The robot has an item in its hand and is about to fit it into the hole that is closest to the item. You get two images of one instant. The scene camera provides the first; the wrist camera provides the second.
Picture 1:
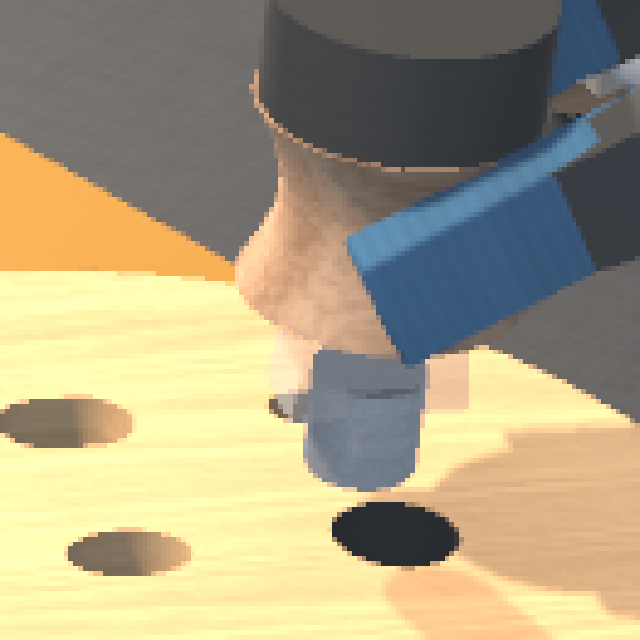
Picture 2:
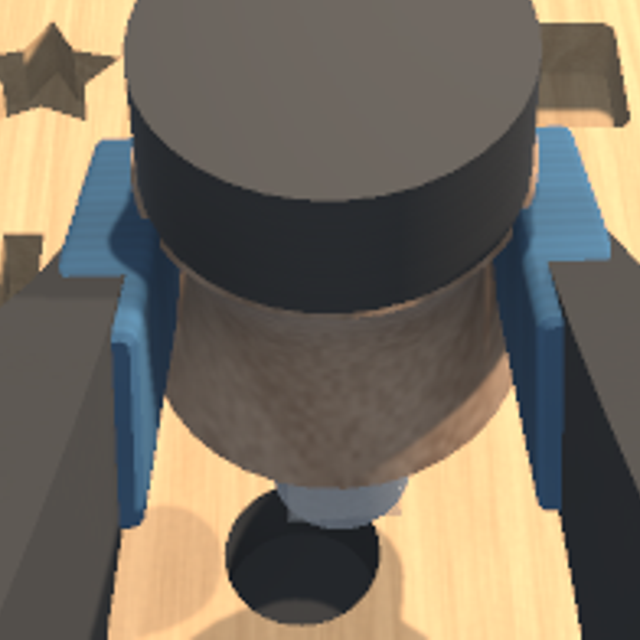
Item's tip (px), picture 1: (358, 462)
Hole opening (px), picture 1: (395, 534)
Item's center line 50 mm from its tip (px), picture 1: (410, 33)
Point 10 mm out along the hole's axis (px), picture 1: (404, 451)
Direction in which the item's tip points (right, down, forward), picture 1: [-0.09, 0.85, 0.53]
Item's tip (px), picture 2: (341, 470)
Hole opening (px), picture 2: (302, 552)
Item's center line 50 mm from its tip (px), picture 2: (334, 80)
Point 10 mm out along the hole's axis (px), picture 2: (304, 489)
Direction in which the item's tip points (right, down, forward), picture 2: [-0.03, 0.77, 0.64]
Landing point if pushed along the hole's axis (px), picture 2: (339, 513)
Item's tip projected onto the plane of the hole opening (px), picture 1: (353, 520)

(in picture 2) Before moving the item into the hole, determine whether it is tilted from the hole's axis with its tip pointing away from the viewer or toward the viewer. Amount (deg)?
0°

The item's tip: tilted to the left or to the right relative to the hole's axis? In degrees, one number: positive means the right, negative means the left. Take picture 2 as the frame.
+2

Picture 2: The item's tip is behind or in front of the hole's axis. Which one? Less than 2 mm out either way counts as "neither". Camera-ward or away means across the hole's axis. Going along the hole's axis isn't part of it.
Behind

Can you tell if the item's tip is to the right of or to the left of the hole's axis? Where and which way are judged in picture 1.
Left

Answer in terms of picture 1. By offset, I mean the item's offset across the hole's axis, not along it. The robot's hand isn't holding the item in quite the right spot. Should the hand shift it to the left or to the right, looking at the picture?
It should shift it to the right.
